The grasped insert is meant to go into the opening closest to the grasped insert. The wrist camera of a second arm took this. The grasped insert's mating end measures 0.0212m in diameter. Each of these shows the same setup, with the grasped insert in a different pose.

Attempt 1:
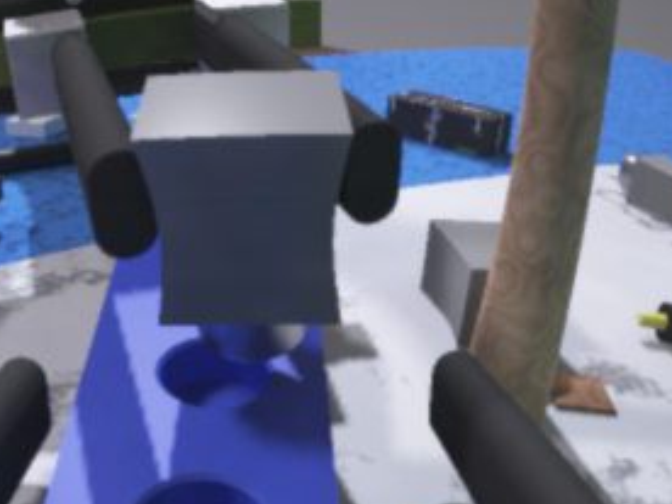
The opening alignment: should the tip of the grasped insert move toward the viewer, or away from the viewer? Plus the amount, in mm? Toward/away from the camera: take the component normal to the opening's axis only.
2 mm toward

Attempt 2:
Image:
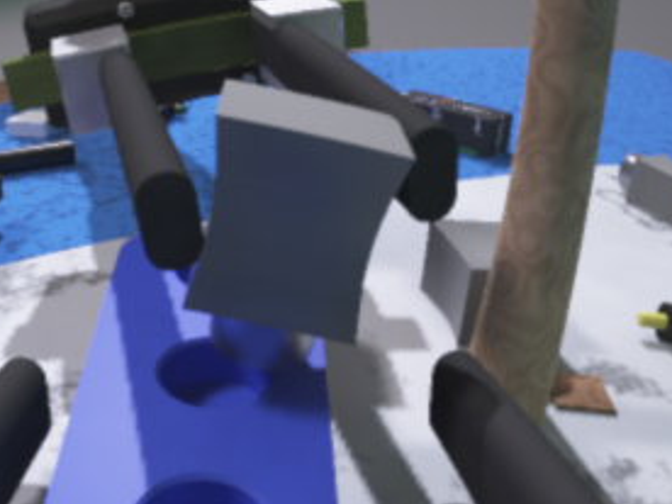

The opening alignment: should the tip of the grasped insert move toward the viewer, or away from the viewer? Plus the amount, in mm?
4 mm toward

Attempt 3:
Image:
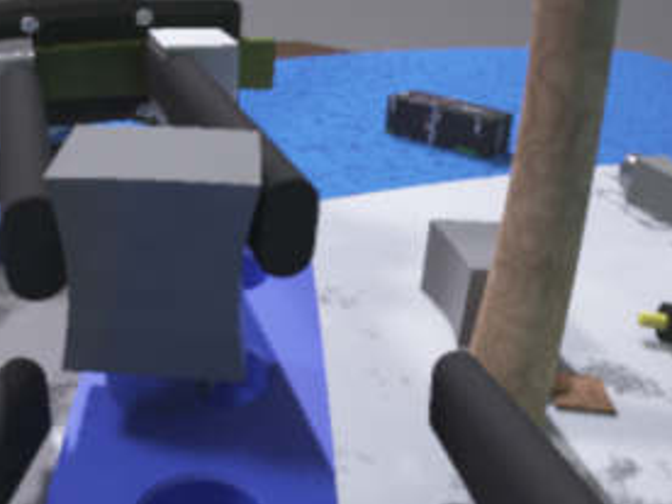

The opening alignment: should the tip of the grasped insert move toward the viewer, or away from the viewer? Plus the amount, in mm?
5 mm away

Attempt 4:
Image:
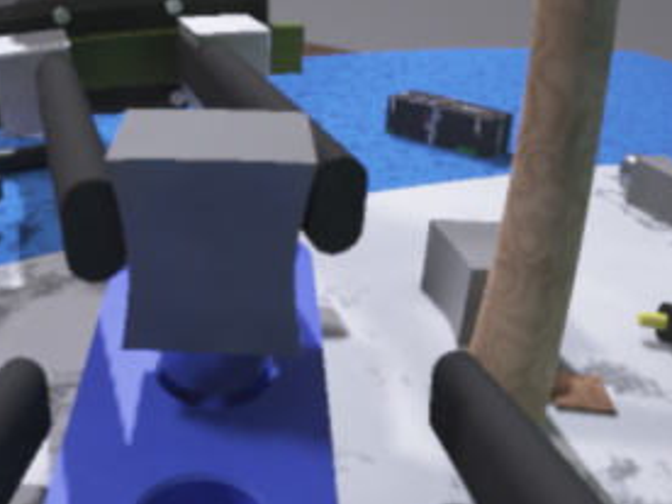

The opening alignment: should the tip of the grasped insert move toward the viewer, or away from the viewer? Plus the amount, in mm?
0 mm

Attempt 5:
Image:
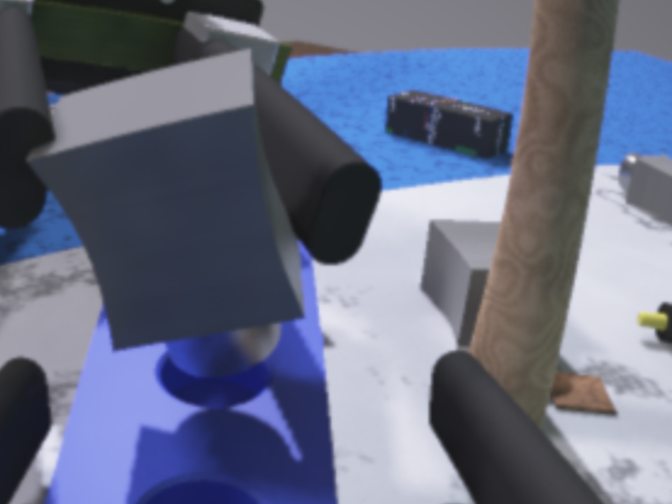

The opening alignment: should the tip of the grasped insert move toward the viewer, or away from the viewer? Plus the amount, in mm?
8 mm away

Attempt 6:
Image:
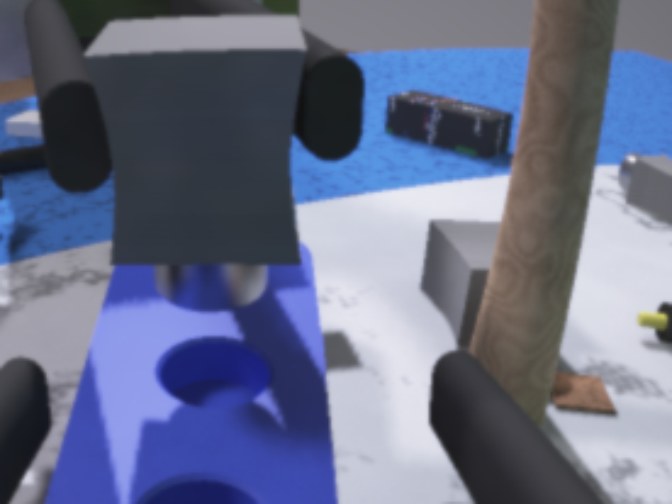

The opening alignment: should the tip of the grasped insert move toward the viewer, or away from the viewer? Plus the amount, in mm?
2 mm toward

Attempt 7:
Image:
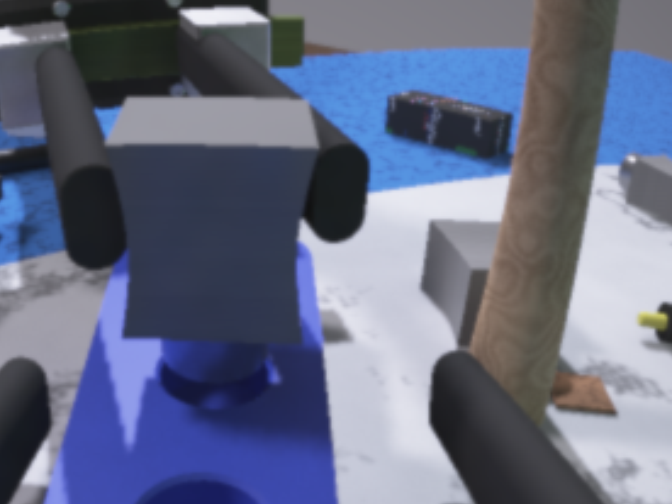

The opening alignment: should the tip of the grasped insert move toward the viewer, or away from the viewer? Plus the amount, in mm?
0 mm

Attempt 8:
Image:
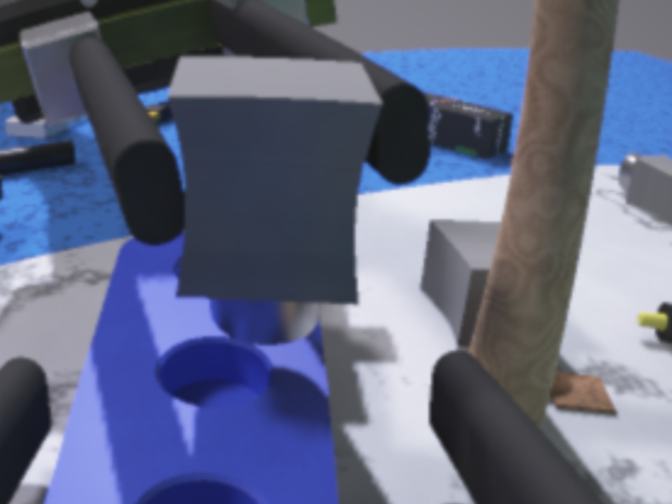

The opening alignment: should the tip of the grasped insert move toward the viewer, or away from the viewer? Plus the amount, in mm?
3 mm toward
